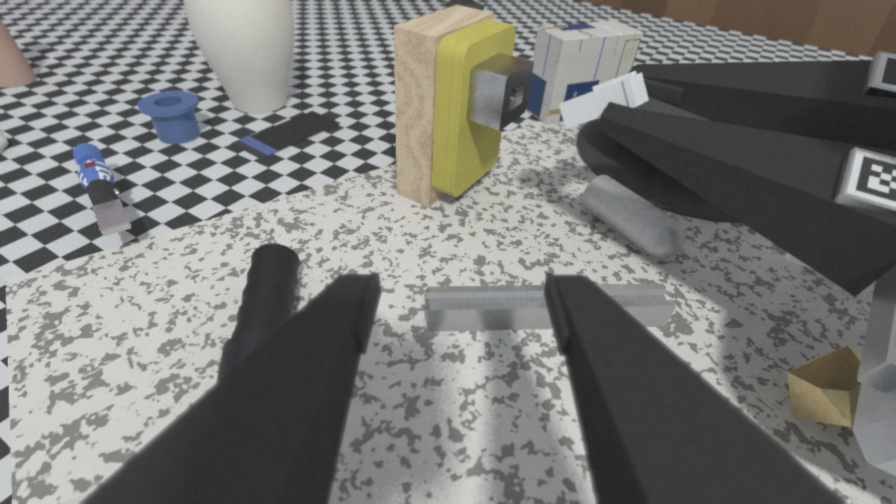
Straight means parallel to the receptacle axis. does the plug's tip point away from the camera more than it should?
yes
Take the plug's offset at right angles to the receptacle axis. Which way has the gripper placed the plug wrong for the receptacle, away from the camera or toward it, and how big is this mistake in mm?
Toward the camera, 1.9 mm.
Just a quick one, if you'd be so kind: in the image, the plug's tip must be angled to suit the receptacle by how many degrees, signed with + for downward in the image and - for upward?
-32°
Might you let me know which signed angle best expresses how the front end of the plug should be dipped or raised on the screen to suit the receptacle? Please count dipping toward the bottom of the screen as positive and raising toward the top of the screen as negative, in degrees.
-32°
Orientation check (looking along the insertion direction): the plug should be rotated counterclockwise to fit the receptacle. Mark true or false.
True
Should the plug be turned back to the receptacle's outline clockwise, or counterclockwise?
counterclockwise
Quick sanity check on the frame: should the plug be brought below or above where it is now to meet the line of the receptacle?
Above
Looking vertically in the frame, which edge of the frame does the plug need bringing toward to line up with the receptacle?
The top edge
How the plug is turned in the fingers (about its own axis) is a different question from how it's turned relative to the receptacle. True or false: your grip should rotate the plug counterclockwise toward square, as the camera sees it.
True
